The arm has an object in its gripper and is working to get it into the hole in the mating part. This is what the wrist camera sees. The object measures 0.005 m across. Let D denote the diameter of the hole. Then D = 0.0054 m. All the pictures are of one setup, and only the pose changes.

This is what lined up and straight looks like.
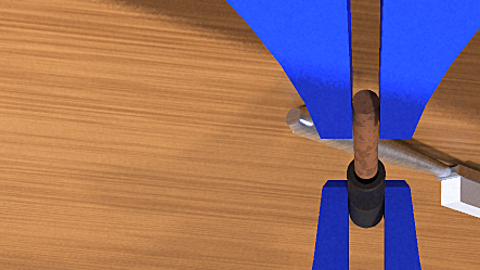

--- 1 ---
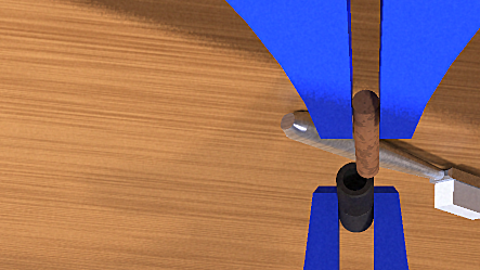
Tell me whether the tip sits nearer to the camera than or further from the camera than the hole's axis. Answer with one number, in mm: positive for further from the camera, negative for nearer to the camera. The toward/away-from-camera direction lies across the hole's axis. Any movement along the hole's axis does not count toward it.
-0.3
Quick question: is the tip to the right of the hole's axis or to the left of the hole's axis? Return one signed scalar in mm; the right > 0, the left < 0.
3.0
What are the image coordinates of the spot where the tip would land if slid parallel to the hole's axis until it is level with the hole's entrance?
[368, 179]

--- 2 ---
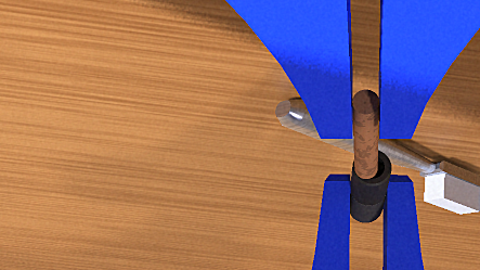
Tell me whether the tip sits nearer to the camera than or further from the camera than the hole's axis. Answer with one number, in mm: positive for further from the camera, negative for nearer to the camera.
-0.6
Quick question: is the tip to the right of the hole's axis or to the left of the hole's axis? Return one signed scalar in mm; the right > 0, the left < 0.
-1.3
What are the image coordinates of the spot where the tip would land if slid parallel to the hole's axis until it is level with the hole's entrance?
[366, 168]

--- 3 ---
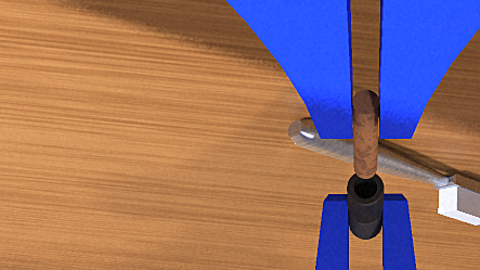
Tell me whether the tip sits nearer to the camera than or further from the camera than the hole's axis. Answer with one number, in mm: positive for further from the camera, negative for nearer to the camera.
-0.1
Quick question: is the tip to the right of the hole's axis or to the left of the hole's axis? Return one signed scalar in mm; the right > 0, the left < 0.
0.1
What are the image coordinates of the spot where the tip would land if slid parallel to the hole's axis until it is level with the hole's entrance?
[365, 188]

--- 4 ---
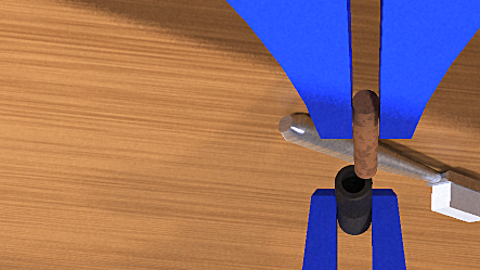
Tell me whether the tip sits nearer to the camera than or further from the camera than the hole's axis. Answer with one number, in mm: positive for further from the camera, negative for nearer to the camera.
-0.1
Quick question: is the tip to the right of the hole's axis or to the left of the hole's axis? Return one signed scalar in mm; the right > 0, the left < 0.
2.8
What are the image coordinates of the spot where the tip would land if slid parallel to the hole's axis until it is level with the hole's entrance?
[365, 182]

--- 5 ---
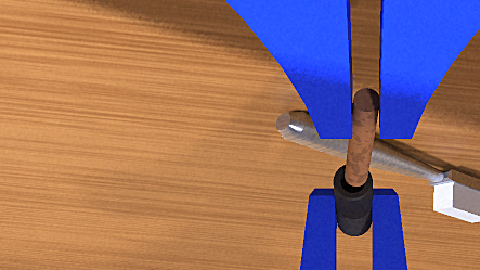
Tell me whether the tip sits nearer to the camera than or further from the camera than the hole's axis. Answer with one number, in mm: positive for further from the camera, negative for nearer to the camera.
0.9
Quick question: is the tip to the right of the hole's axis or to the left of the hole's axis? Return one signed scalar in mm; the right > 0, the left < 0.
0.7
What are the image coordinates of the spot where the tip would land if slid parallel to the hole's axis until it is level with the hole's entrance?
[356, 176]
